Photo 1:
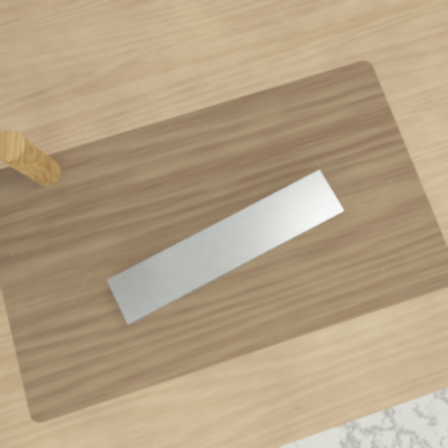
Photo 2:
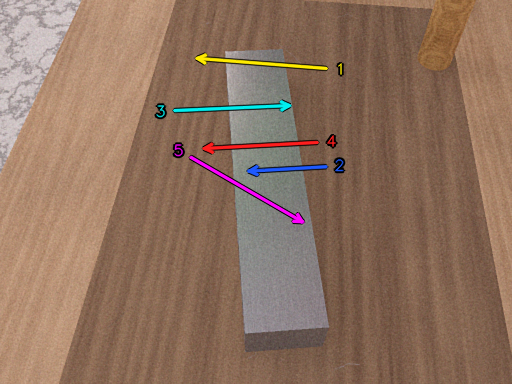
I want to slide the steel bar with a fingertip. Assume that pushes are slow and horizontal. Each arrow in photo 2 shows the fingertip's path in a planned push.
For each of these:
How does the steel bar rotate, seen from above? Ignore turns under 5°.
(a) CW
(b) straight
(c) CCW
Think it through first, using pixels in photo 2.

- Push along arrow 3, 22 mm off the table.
Center of mass: [266, 177]
Path: [174, 110] to [289, 105]
Looking along the push, its line passes 57 mm left of the center of mass.
Pushing on the left turns it clockwise.
Answer: a
